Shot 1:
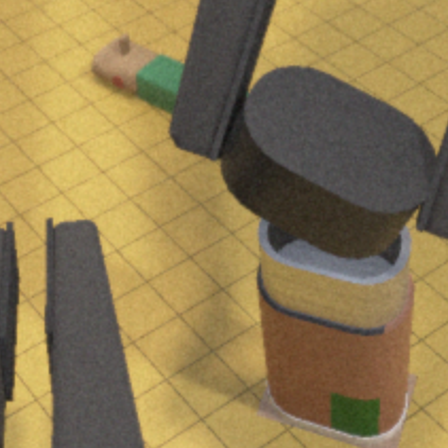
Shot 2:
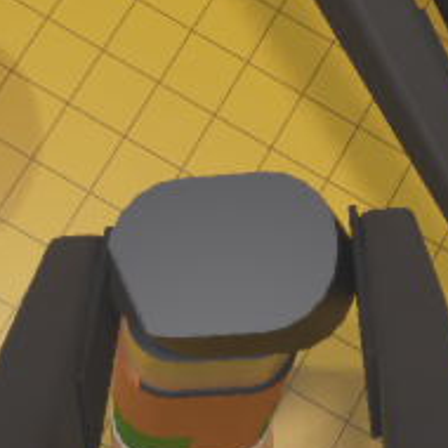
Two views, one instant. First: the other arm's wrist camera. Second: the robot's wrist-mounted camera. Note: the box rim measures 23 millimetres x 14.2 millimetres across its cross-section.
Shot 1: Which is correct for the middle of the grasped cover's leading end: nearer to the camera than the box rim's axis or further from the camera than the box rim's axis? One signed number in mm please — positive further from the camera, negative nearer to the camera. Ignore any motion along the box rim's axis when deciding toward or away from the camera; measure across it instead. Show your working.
Shot 1: leading end at (310, 186), box rim at (333, 235)
Shot 2: leading end at (247, 279), box rim at (214, 307)
Let g be the gap along the axis, d the offset away from shot 1's camera, and s the offset to the right in shot 1
s ≈ -3.1 mm
In shot 1 it looks 7.1 mm out along the axis: 0.56 g + 0.83 d + 0.01 s = 7.1
In shot 2 it looks 4.2 mm out along the axis: 0.32 g - 0.8 d - 0.5 s = 4.2
Solving: g = 11.1 mm, d = 1.1 mm
Answer: 1.1

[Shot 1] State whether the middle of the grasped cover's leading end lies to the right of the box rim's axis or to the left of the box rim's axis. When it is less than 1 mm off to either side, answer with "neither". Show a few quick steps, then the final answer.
Leading end at (310, 186), box rim at (333, 235)
Gap along the axis ≈ 11.1 mm
Pushed straight on, it lands at (312, 229)
Its miss has a component of 20.6 px to the left
Scale that way ≈ 6.66 px/mm
Offset = 20.6 / 6.66 = 3.1 mm
Answer: left

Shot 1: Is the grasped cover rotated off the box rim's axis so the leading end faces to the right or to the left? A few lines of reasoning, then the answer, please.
Leading end at (310, 186)
10 mm back along its center line: (334, 148)
If it were straight, that would be at (309, 144)
The difference has a component of 24.8 px to the right
At about 7.26 px/mm, that's 24.8 / 7.26 = 3.4 mm
Its rear end leans asin(3.4 / 10) = 20° that way, so its leading end points to the left
Answer: left

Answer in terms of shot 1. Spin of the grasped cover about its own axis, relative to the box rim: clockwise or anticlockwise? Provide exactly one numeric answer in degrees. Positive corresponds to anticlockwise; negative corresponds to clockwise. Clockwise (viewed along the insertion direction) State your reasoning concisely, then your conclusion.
Across its leading end, its midline runs from (226, 141) to (397, 232)
Matched to the box rim, that would run from (223, 146) to (399, 227)
So it's rolled about 4° clockwise
Answer: -4

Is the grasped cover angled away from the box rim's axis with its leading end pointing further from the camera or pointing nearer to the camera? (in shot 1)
further

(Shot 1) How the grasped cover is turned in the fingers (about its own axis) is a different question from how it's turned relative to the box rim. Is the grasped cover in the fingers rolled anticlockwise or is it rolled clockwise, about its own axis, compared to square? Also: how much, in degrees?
clockwise, 4°

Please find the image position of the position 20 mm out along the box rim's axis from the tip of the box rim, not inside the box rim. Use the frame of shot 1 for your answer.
(331, 155)

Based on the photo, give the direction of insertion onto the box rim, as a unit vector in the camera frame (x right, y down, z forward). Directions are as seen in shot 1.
[0.14, 0.67, 0.73]

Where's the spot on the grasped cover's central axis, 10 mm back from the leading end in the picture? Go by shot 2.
(226, 259)

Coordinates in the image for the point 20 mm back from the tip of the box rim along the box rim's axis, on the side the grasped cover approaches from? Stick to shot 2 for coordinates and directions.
(226, 253)

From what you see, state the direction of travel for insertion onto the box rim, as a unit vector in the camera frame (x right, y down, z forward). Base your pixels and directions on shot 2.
[-0.14, 0.49, 0.86]

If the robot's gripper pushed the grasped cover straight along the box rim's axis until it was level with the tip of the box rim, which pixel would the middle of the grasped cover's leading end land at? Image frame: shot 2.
(240, 307)
